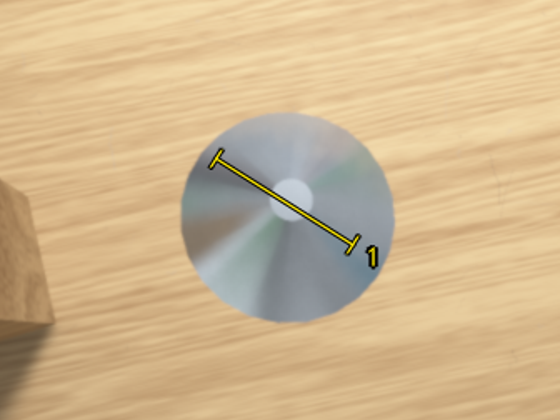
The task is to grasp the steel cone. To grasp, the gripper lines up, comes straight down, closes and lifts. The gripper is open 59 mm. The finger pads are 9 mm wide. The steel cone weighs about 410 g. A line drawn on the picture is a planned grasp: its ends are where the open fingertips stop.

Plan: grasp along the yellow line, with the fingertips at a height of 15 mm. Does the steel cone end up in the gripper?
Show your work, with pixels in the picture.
Open fingertips: (216, 158) and (352, 244)
Way in: clear.
The fingers overlap it by 8 mm from their tips.
They meet a corner or a slope.
That's too steep for friction to hold.
Answer: No
